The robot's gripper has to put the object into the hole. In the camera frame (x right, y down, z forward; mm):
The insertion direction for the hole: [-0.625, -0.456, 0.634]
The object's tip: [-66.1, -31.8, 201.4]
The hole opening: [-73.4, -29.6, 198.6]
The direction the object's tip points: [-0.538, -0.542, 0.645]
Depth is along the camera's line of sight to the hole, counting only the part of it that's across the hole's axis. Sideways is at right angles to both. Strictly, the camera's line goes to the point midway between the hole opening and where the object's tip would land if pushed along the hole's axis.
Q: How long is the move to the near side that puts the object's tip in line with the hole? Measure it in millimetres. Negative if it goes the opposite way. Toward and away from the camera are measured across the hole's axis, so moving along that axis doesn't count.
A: 4.1
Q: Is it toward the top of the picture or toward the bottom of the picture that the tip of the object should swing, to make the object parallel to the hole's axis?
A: Down
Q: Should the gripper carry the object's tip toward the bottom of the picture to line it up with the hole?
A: Yes
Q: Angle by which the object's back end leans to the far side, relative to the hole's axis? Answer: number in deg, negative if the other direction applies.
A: 0
